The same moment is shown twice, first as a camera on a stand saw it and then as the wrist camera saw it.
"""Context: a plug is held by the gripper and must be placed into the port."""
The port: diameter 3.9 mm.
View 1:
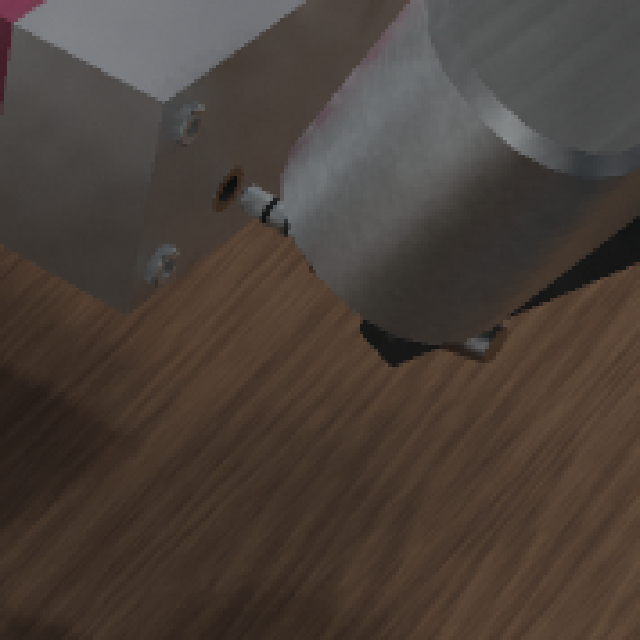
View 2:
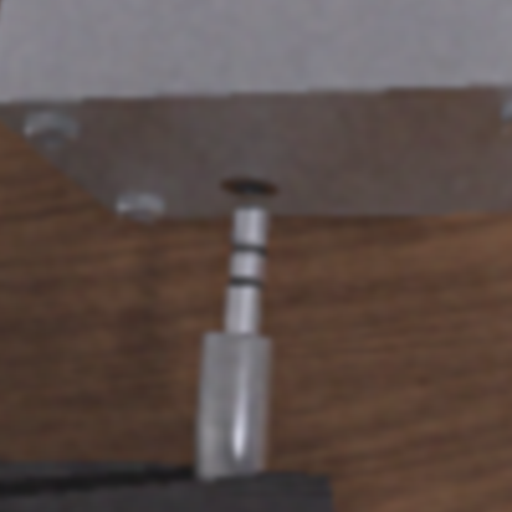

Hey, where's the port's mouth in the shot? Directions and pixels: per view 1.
[228, 189]

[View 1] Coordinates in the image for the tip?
[244, 195]

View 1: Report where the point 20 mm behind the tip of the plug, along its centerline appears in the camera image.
[363, 266]

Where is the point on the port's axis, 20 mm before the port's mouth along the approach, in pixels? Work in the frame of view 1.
[349, 254]

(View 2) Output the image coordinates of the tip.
[252, 208]

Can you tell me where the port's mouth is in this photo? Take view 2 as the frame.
[249, 187]

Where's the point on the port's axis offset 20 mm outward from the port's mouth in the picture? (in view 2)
[234, 374]

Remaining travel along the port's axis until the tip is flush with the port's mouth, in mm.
2.3 mm

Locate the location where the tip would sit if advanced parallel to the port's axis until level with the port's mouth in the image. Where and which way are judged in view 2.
[254, 187]

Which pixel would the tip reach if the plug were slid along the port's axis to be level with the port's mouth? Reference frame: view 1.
[230, 187]

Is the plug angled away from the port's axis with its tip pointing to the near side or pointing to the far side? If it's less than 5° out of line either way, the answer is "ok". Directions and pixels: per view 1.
ok

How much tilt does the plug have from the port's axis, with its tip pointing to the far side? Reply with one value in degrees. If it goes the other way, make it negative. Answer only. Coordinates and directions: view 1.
-1

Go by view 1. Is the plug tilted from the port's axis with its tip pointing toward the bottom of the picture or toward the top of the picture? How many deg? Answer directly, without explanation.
3° up

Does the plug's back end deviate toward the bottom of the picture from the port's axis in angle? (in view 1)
Yes

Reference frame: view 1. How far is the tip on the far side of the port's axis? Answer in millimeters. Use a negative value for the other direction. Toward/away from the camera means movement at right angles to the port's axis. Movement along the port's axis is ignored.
0.5
